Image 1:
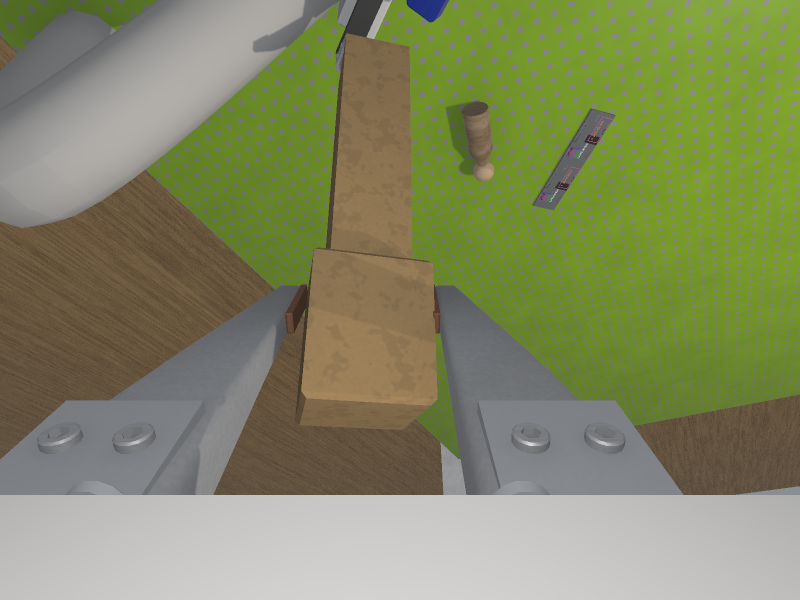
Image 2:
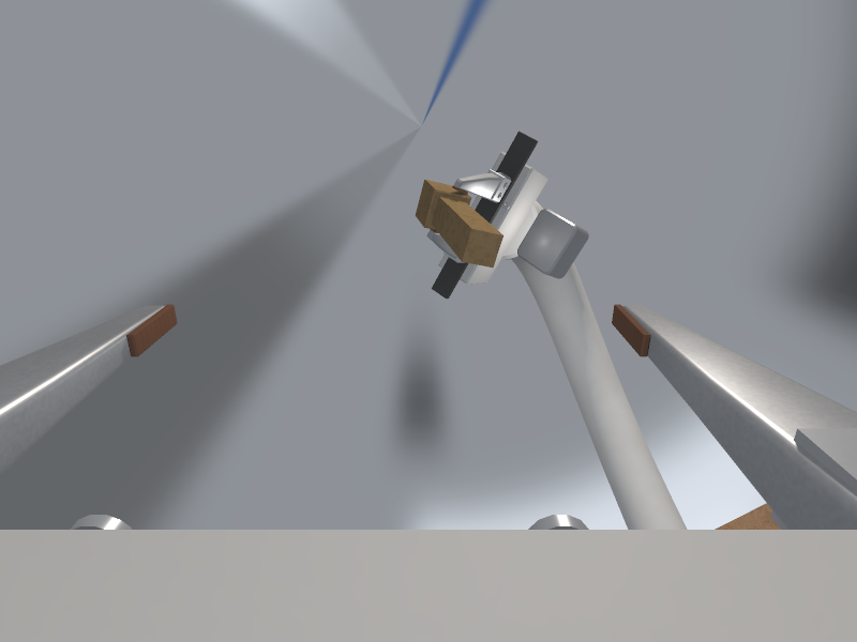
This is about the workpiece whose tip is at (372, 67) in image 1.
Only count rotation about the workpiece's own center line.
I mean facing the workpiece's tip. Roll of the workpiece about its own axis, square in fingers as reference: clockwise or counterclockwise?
Counterclockwise

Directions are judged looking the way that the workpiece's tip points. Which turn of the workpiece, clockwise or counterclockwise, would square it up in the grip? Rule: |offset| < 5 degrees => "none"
Counterclockwise

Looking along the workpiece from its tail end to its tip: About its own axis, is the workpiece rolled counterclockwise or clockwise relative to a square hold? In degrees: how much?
Clockwise, 13.3 degrees

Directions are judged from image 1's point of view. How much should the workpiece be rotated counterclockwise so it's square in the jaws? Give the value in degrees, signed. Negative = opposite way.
+13.3
